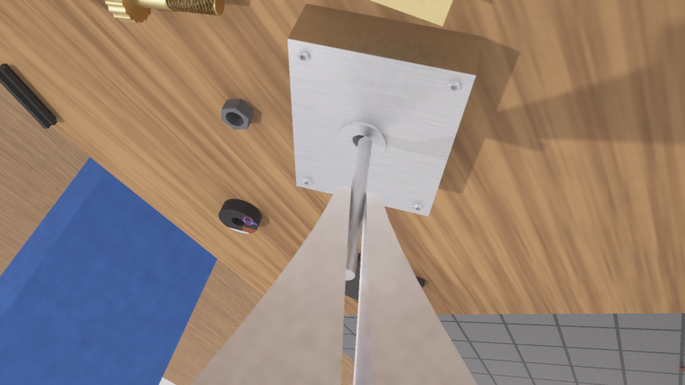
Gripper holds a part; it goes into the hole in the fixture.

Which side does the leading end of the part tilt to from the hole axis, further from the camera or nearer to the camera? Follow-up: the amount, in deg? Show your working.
Leading end at [366, 137]
50 mm back along its center line: [351, 237]
If it were straight, that would be at [332, 247]
The difference has a component of 13.0 px nearer to the camera
At about 1.58 px/mm, that's 13.0 / 1.58 = 8.2 mm
Its rear end leans asin(8.2 / 50) = 9° that way, so its leading end points further from the camera
So: Further, 9 degrees
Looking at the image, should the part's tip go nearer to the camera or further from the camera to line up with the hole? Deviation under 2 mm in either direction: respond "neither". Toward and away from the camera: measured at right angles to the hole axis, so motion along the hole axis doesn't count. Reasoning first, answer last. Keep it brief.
Leading end at [366, 137], hole at [361, 142]
Gap along the axis ≈ 0.3 mm
Pushed straight in, it lands at [366, 137]
Its miss has a component of 6.6 px nearer to the camera
Scale that way ≈ 1.75 px/mm
Offset = 6.6 / 1.75 = 3.8 mm
So: Further
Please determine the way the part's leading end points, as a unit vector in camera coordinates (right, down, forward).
[0.13, -0.70, 0.71]
